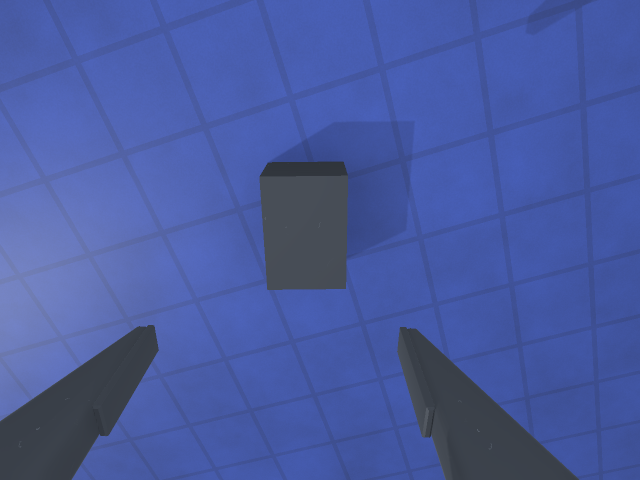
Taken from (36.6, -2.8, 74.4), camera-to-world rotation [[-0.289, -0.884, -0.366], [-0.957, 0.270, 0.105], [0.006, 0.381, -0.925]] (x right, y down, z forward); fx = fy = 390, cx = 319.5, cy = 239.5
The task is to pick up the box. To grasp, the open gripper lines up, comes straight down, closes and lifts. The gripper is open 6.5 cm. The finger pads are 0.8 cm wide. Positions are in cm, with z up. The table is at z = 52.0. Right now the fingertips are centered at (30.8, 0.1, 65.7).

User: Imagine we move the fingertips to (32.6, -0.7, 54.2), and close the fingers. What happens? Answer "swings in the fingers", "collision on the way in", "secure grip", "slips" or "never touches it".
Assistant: secure grip

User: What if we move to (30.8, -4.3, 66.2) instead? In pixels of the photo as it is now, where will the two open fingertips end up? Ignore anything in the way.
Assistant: (313, 307) and (577, 309)

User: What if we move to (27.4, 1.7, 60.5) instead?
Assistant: (203, 335) and (355, 336)

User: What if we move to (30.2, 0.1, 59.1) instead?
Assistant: (221, 255) and (372, 256)

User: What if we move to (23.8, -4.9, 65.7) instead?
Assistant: (395, 471) and (596, 472)
